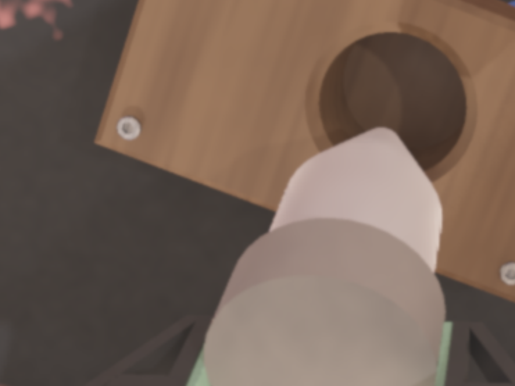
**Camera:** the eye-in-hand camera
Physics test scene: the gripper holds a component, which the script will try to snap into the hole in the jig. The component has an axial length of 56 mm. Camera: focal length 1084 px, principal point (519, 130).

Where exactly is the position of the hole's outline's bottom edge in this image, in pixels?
(392, 180)

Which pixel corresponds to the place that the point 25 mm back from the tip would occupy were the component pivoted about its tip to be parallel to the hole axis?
(356, 180)

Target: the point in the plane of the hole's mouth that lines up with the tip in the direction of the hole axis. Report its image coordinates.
(384, 140)

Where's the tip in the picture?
(382, 143)

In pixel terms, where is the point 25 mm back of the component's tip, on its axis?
(359, 226)

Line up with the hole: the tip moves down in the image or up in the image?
Up

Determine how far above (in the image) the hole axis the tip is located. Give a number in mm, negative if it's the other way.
-6

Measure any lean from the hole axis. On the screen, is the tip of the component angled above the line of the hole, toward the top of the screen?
Yes

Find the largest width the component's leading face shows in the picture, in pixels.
36

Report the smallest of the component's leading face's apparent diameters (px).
30

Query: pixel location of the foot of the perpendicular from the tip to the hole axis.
(389, 110)

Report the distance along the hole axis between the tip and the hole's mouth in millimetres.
Can't tell exactly when looking along the axis: about 0 to 9 mm. A look from the side would settle it.

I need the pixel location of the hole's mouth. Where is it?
(391, 107)
